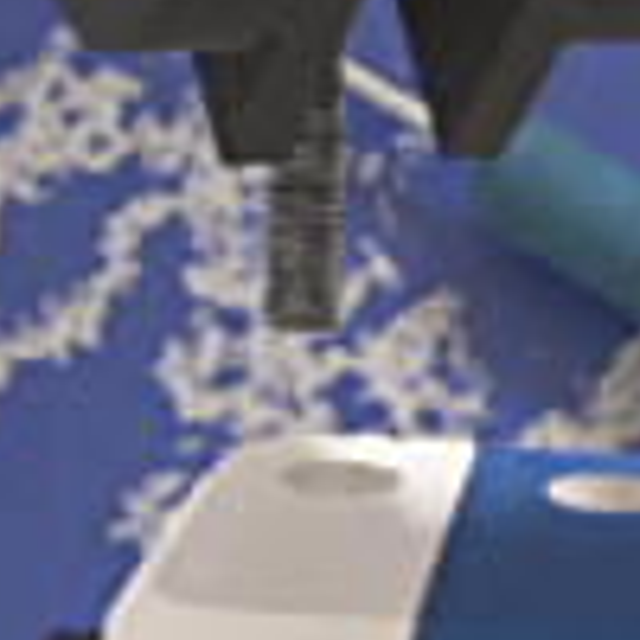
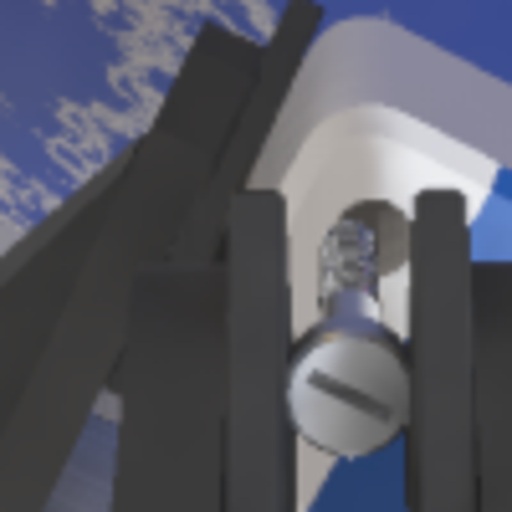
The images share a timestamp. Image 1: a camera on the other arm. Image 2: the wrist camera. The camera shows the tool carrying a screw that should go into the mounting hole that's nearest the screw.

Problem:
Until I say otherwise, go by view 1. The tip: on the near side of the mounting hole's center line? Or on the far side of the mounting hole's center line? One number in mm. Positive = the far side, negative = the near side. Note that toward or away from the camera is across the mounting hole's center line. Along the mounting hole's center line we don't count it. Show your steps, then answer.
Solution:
View 1: tip at x=300, y=328, mounting hole at x=343, y=477
View 2: tip at x=349, y=246, mounting hole at x=373, y=238
Let g be the gap along the axis, d the offset away from view 1's camera, and s the offset to the right in view 1
s ≈ -1.6 mm
In view 1 it looks 5.2 mm out along the axis: 0.96 g + 0.28 d = 5.2
In view 2 it looks 0.4 mm out along the axis: 0.27 g - 0.89 d + 0.38 s = 0.4
Solving: g = 5.3 mm, d = 0.5 mm
Final answer: 0.5
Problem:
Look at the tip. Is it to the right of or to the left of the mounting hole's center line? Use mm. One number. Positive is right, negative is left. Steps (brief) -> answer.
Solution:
Tip at x=300, y=328, mounting hole at x=343, y=477
Gap along the axis ≈ 5.3 mm
Pushed straight in, it lands at x=297, y=472
Its miss has a component of 46.0 px left
Scale that way ≈ 28.05 px/mm
Offset = 46.0 / 28.05 = 1.6 mm
Final answer: -1.6
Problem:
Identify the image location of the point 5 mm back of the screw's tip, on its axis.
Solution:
x=302, y=188
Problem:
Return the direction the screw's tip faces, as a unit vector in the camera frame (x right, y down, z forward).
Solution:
[-0.05, 0.96, 0.28]
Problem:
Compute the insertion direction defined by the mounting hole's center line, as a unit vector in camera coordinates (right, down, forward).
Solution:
[-0.05, 0.96, 0.28]
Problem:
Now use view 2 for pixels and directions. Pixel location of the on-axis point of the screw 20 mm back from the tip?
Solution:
x=349, y=371
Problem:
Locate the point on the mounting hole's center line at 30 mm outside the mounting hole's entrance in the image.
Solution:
x=382, y=431
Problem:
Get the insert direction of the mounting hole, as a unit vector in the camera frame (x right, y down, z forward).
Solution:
[0.01, -0.19, 0.98]
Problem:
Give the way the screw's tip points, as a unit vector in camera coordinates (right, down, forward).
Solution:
[0.01, -0.19, 0.98]
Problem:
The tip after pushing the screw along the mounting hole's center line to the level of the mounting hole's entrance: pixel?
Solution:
x=349, y=220
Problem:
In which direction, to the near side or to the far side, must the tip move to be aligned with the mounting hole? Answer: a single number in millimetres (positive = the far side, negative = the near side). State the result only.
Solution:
1.1
